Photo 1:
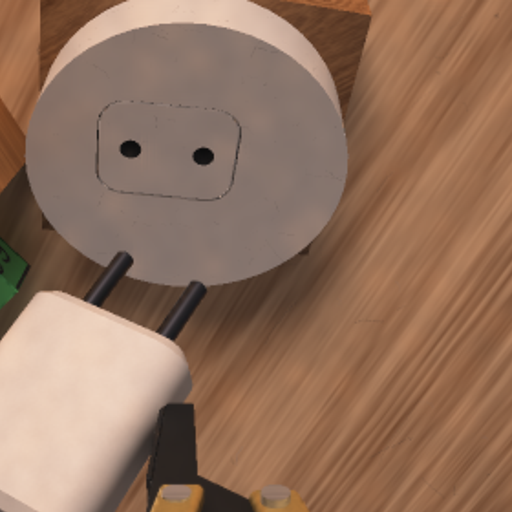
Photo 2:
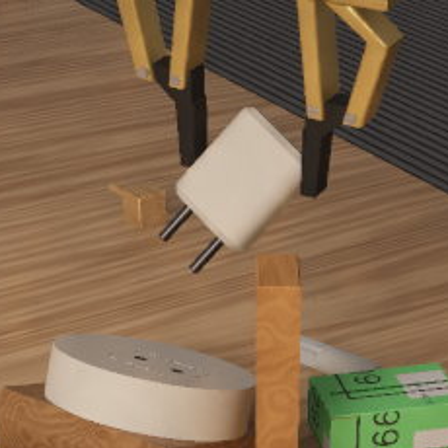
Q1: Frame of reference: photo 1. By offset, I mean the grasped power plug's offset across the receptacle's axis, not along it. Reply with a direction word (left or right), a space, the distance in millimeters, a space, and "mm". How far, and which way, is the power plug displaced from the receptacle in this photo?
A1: right 2.2 mm
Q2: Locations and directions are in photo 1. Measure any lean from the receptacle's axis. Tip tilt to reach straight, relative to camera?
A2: 17° away from the camera.
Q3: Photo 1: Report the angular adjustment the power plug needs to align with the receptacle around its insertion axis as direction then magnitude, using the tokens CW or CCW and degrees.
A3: CW 8
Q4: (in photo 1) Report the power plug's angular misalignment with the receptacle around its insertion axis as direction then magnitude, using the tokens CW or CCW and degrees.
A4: CCW 8
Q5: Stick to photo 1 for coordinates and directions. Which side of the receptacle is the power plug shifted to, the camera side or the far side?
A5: The far side, 0.9 mm.
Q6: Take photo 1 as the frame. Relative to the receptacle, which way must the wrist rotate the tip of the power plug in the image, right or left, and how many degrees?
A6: Left, 26 degrees
